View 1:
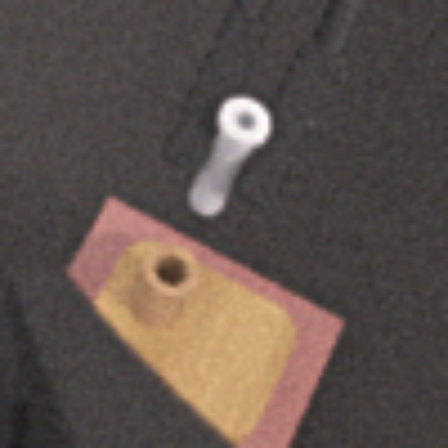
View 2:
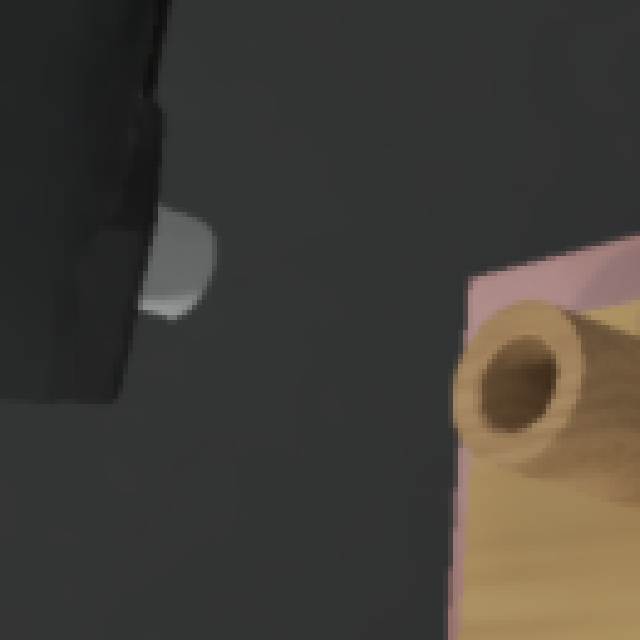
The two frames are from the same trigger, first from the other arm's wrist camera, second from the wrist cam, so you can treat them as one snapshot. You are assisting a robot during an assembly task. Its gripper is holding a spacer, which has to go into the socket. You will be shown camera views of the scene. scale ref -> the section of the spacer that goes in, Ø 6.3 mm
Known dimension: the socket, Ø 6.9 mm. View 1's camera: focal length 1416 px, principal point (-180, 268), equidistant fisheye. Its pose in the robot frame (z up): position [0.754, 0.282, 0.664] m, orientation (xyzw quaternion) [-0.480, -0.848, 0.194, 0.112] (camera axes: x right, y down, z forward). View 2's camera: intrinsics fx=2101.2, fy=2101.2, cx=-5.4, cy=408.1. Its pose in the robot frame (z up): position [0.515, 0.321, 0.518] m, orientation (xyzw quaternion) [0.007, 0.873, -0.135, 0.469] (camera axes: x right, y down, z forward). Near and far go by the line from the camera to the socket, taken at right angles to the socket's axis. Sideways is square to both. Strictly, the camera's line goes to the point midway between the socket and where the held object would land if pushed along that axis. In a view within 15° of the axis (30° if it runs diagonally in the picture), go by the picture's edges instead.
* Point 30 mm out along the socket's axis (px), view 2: (178, 267)
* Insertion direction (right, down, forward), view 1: [0.00, 0.44, 0.90]
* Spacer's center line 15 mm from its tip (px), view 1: (226, 158)
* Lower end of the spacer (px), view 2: (181, 267)
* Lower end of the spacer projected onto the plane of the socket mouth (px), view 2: (512, 381)
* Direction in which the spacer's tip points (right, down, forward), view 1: [0.00, 0.44, 0.90]
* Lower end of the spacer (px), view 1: (206, 199)
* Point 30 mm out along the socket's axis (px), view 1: (208, 197)
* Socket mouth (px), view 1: (171, 269)
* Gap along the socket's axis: 30 mm
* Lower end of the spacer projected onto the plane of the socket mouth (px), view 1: (170, 270)
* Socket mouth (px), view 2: (515, 382)
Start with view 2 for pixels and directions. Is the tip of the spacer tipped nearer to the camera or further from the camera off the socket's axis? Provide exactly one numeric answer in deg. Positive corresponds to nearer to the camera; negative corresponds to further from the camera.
0
